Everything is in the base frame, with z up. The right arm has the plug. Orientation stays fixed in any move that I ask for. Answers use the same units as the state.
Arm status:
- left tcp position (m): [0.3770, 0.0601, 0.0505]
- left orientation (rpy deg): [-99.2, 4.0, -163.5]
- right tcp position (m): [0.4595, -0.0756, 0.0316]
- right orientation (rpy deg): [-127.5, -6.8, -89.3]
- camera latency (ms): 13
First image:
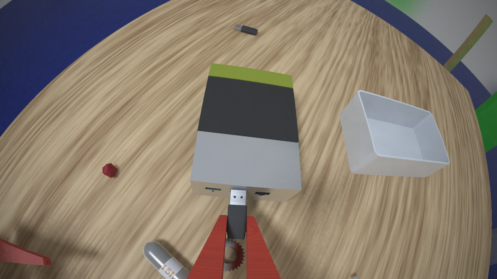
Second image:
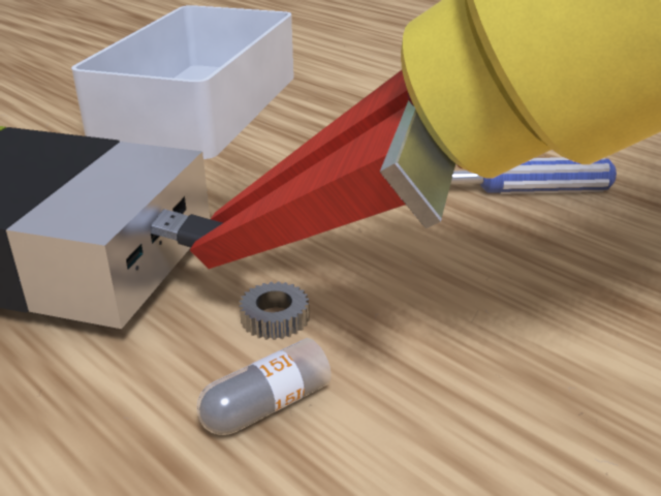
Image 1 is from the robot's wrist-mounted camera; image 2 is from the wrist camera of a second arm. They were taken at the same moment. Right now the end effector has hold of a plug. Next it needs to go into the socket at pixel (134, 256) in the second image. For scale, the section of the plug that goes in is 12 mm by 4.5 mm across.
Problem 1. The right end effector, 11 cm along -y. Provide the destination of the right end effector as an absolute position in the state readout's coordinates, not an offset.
[0.4595, -0.1856, 0.0316]

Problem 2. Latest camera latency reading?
13 ms
